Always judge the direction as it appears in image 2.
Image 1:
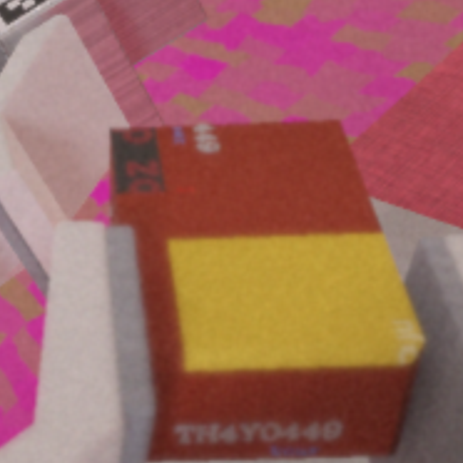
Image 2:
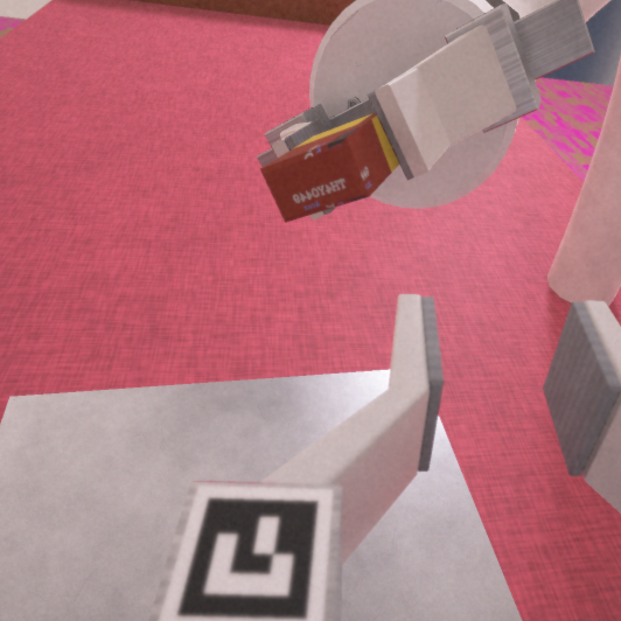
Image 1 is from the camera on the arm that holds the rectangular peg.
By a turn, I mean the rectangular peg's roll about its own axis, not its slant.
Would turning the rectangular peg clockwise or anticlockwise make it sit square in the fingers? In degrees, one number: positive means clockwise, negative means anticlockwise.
-5
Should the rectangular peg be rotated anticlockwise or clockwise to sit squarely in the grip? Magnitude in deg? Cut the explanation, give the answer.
Anticlockwise, 5°
